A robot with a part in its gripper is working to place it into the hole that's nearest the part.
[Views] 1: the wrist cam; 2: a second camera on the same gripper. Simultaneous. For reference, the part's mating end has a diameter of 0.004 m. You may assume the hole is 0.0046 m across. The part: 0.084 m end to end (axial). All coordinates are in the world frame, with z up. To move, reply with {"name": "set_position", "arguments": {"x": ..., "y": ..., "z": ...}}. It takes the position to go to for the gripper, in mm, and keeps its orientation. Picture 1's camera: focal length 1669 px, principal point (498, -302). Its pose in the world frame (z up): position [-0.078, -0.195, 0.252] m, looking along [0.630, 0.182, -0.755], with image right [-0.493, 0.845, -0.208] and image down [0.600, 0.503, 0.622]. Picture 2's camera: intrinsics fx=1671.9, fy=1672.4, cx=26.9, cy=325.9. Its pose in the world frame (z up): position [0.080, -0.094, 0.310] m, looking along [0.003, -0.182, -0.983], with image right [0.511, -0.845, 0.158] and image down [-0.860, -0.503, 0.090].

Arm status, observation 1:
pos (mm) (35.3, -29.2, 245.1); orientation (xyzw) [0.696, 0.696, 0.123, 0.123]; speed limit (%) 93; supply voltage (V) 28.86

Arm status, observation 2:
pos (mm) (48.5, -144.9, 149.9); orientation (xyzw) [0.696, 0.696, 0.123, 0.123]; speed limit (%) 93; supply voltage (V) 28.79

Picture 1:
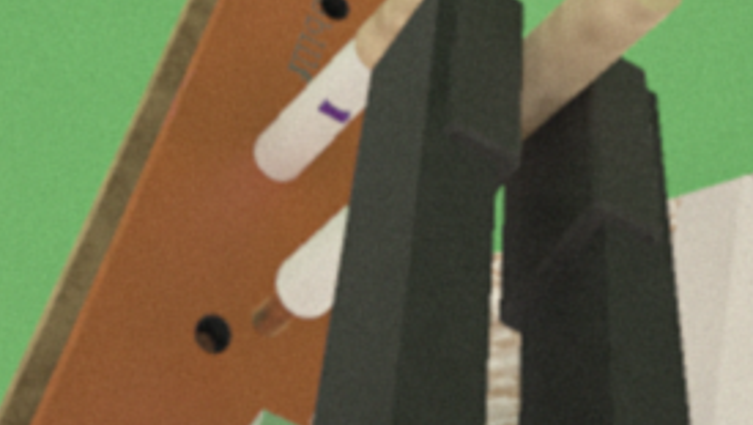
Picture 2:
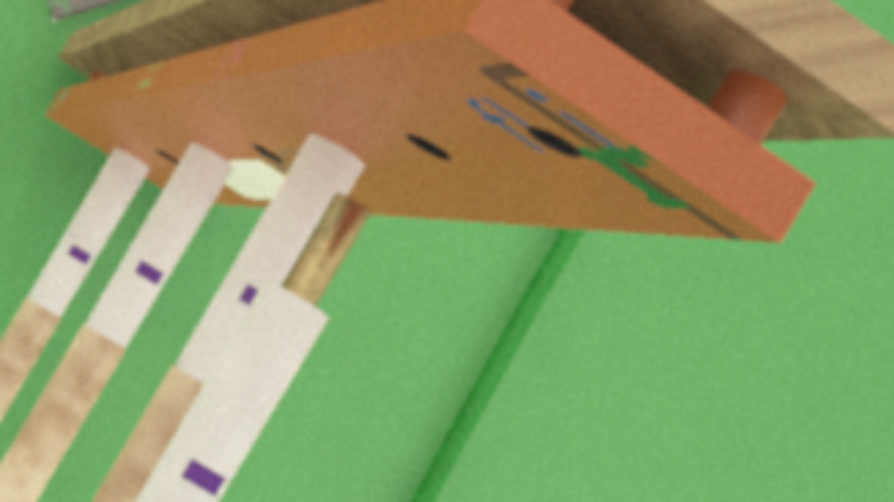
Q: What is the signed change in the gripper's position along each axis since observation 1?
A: (13.2, -115.7, -95.2)
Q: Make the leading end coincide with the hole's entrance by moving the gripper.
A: {"name": "set_position", "arguments": {"x": 57.0, "y": -148.5, "z": 149.9}}
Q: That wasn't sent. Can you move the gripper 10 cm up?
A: {"name": "set_position", "arguments": {"x": 48.5, "y": -144.9, "z": 249.9}}
